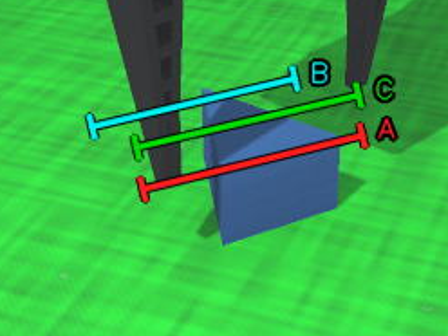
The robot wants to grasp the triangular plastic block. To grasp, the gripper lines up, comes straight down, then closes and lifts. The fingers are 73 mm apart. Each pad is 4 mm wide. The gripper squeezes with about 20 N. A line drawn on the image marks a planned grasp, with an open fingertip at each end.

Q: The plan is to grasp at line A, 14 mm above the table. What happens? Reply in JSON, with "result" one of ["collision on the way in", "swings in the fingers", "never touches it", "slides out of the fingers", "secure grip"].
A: {"result": "secure grip"}
